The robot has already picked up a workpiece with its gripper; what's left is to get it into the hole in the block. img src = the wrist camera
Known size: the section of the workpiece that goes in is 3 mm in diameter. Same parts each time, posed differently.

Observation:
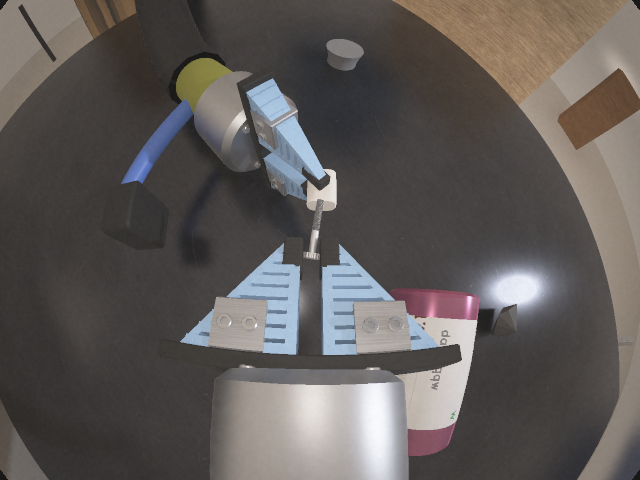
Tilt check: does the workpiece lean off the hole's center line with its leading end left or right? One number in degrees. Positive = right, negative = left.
8
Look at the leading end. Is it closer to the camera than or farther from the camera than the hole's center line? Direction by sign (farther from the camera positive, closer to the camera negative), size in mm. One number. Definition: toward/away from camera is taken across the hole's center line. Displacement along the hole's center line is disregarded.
-22
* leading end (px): (320, 199)
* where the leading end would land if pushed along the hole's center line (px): (320, 184)

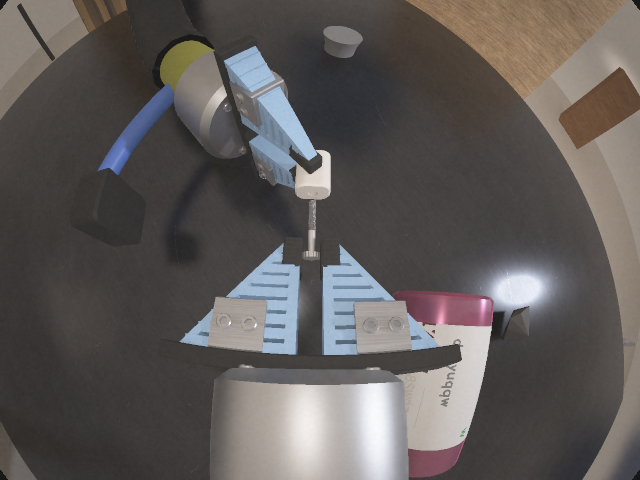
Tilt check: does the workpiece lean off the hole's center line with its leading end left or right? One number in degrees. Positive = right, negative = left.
0
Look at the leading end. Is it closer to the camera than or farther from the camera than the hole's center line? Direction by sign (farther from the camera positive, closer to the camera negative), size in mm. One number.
0
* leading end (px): (312, 201)
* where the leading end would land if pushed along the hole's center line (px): (312, 193)

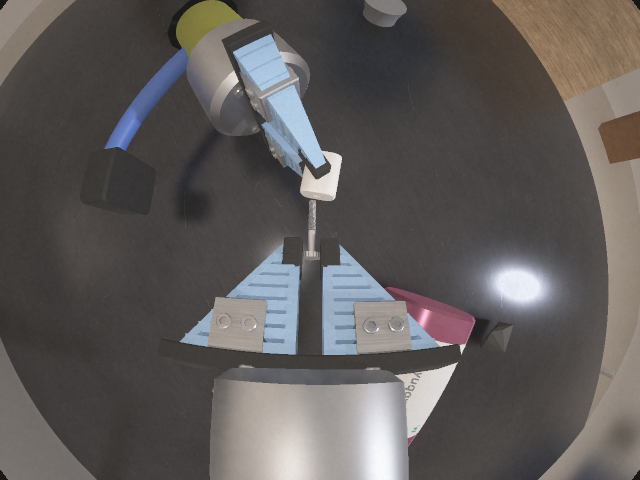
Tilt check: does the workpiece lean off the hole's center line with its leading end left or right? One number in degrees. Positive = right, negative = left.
-8
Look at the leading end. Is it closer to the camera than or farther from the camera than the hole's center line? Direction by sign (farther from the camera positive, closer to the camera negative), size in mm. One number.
0
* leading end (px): (312, 201)
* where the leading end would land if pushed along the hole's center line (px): (313, 195)

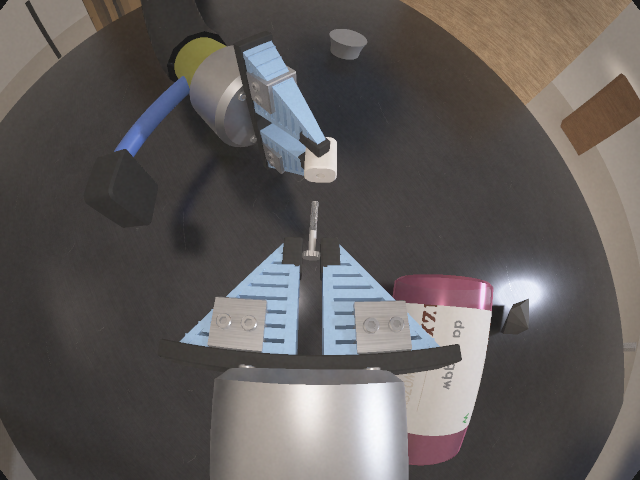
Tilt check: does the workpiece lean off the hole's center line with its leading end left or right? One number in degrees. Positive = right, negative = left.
1
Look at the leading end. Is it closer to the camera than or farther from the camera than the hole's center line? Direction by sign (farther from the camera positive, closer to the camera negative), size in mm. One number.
-2
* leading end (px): (315, 202)
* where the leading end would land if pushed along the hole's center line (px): (316, 173)

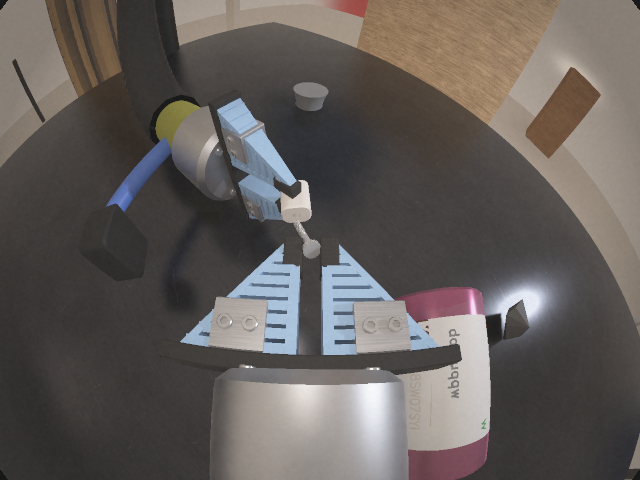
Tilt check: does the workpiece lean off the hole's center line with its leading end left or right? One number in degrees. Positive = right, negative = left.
-12
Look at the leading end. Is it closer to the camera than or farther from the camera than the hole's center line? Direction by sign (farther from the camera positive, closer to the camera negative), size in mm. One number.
-6
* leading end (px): (296, 223)
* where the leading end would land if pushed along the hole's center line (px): (295, 207)

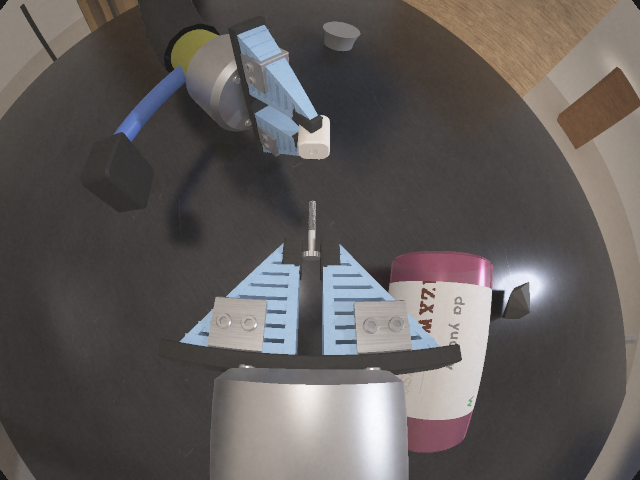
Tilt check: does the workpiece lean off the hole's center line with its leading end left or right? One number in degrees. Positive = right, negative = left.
0
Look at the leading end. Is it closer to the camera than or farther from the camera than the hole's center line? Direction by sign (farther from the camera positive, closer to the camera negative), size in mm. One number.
2
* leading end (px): (312, 202)
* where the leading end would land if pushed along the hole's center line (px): (313, 154)

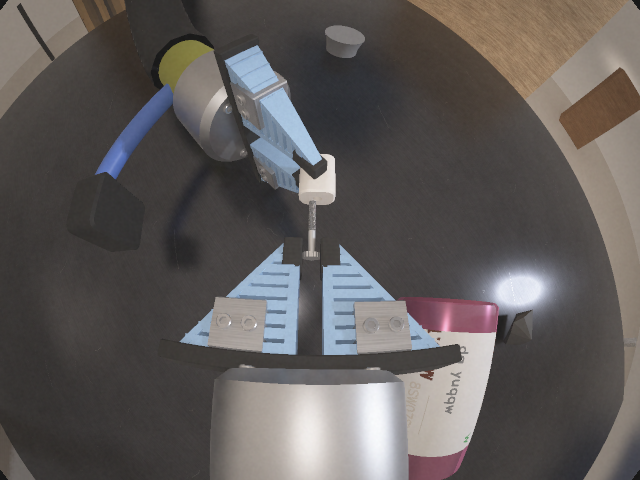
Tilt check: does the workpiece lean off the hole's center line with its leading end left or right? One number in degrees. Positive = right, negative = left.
0
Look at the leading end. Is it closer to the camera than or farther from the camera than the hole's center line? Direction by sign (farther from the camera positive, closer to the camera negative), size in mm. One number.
2
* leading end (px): (312, 201)
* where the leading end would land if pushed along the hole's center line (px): (312, 201)

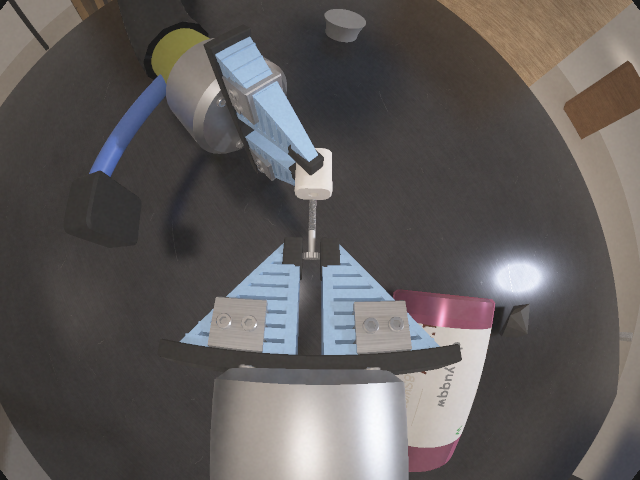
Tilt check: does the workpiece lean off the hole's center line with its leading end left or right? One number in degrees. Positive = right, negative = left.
0
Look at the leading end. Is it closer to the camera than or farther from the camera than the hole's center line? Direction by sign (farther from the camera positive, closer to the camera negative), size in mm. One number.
3
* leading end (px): (312, 199)
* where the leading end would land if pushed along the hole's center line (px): (313, 197)
